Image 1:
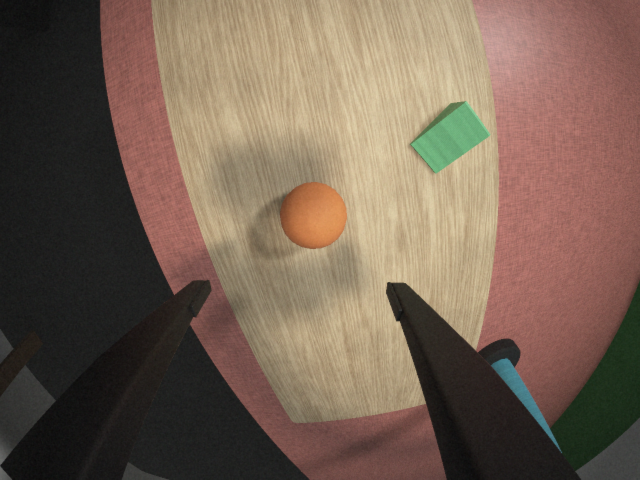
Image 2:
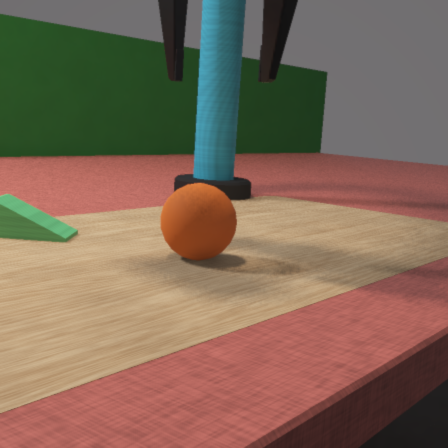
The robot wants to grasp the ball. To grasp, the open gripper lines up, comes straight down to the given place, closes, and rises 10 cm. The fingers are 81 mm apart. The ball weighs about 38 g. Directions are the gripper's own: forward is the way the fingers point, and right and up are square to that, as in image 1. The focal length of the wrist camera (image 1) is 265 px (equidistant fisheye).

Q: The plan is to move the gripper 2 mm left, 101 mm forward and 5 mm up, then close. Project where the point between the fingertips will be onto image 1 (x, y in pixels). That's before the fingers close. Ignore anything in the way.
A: [303, 209]

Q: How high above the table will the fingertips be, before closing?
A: 14 mm

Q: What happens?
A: It's held firmly, and lifts cleanly.

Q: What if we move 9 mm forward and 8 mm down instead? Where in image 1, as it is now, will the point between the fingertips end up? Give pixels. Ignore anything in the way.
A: [298, 289]

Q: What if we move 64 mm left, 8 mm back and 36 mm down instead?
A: [181, 346]

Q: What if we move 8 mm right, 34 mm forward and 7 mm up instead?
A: [315, 242]

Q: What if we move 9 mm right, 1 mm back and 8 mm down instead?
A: [317, 303]

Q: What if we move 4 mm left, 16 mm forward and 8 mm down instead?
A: [291, 283]

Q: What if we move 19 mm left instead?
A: [253, 286]

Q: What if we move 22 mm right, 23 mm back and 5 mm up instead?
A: [352, 311]

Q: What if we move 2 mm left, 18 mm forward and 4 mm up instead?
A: [295, 261]
